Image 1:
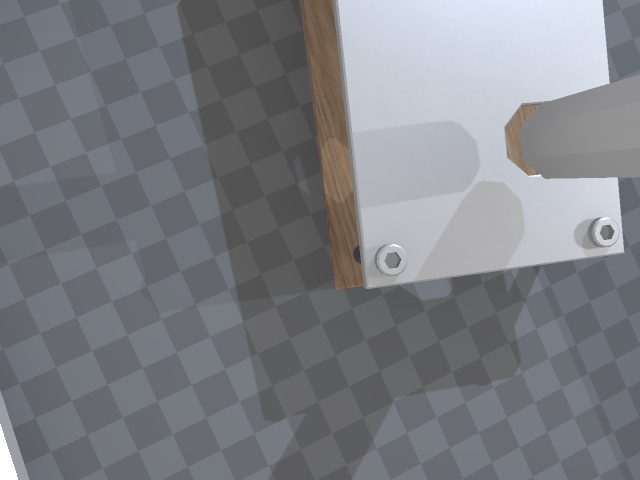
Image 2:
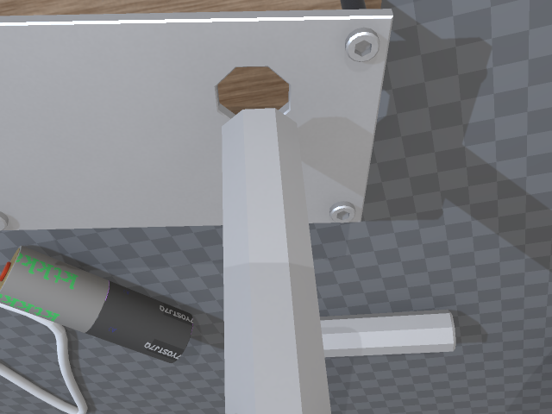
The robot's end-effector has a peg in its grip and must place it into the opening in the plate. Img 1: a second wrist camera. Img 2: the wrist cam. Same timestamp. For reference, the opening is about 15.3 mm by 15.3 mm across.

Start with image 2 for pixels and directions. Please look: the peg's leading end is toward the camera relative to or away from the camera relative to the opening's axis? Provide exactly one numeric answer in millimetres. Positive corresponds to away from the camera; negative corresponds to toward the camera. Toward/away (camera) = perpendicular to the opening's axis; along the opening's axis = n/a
1.6
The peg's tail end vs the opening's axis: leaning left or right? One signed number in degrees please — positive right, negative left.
3
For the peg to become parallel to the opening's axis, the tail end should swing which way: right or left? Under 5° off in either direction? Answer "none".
none
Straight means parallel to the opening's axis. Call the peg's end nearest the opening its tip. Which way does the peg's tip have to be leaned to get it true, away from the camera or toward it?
Away
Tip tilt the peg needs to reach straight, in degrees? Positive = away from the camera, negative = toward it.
+7°
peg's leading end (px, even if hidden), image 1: (555, 140)
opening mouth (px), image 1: (539, 139)
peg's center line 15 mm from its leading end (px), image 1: (591, 134)
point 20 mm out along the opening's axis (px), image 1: (594, 126)
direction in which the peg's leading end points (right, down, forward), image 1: [-0.08, -0.09, 0.99]
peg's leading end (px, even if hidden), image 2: (259, 131)
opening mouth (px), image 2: (253, 98)
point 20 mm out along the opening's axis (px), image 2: (252, 163)
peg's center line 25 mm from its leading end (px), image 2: (266, 234)
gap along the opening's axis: 8.9 mm
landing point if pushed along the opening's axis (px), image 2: (259, 104)
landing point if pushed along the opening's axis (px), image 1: (532, 145)
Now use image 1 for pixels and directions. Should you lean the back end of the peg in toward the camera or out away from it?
away
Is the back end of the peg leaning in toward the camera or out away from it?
toward
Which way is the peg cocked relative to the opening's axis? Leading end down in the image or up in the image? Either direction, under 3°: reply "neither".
neither
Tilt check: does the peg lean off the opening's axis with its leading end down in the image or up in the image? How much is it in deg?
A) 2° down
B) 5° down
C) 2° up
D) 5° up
C
